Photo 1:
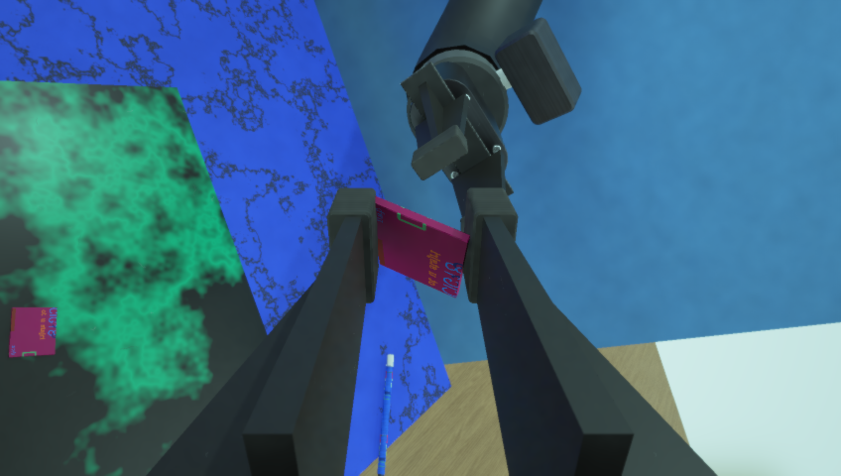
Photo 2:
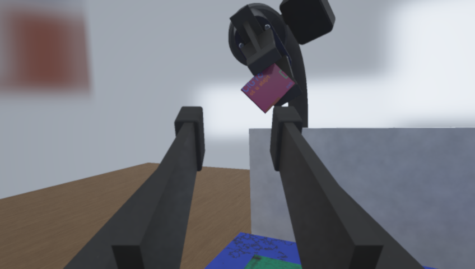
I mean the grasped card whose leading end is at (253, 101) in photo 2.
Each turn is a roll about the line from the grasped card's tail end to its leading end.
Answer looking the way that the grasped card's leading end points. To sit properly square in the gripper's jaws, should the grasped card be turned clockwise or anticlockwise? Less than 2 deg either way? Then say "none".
anticlockwise
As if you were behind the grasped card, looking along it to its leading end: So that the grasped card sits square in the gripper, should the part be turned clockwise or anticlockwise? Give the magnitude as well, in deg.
26 deg anticlockwise
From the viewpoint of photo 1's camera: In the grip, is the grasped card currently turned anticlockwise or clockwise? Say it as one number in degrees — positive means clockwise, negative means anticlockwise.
26
